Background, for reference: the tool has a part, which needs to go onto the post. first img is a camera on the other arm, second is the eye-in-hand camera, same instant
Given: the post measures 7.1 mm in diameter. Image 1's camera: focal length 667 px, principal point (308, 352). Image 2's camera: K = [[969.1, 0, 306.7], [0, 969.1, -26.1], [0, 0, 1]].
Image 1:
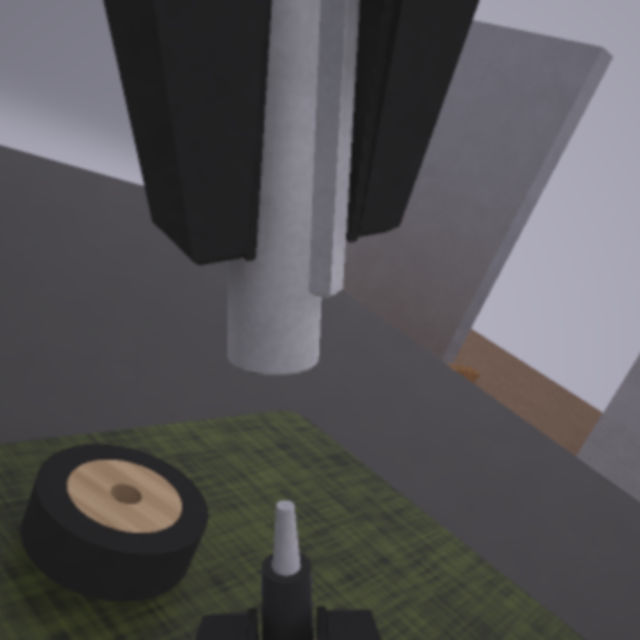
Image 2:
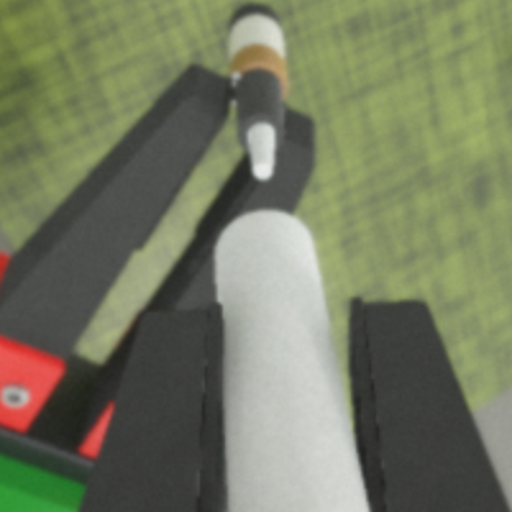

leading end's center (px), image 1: (273, 359)
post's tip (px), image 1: (285, 505)
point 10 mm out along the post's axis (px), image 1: (283, 432)
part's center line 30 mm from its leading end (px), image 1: (279, 73)
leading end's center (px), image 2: (264, 251)
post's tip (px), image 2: (263, 170)
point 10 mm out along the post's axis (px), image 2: (265, 215)
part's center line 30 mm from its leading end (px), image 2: (294, 484)
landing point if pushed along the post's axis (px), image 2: (259, 160)
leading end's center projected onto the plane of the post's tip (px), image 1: (276, 500)

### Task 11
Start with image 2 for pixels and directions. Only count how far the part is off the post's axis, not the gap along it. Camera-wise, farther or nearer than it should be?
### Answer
Nearer

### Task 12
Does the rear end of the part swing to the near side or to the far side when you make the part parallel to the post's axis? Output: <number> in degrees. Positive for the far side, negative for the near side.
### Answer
0

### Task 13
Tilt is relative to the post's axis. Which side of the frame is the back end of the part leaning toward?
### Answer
Right
